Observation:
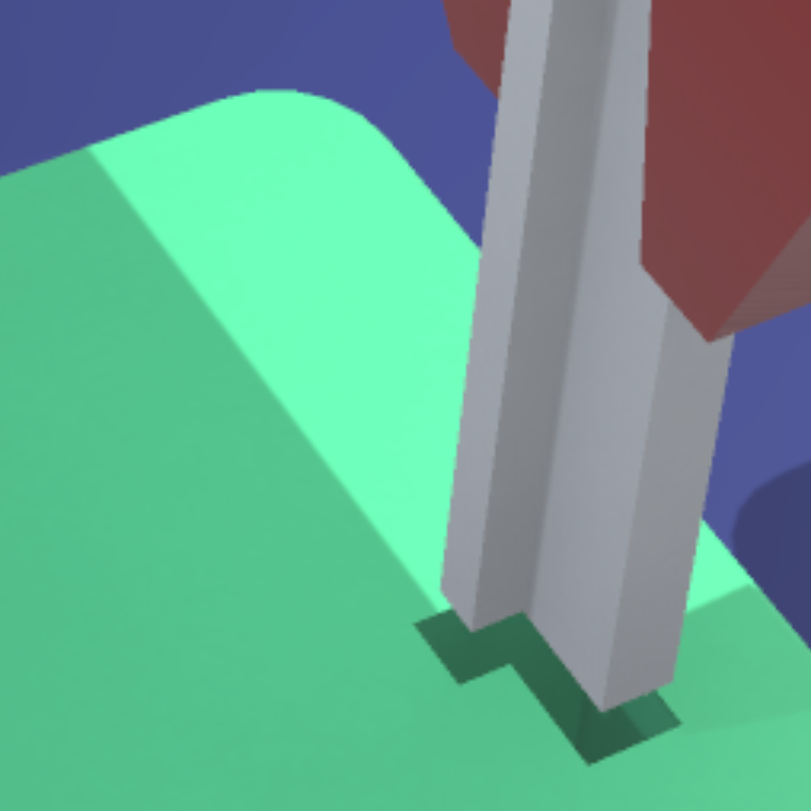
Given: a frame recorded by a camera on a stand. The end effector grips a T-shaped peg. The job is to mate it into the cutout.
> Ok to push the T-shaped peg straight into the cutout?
Yes. It's lined up and straight, so guide it straight in.
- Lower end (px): [580, 625]
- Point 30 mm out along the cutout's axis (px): [641, 193]
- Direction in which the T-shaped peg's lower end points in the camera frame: [-0.04, 0.75, 0.66]
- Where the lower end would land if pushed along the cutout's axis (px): [574, 666]
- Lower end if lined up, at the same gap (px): [578, 621]
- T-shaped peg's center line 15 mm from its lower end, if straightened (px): [614, 398]
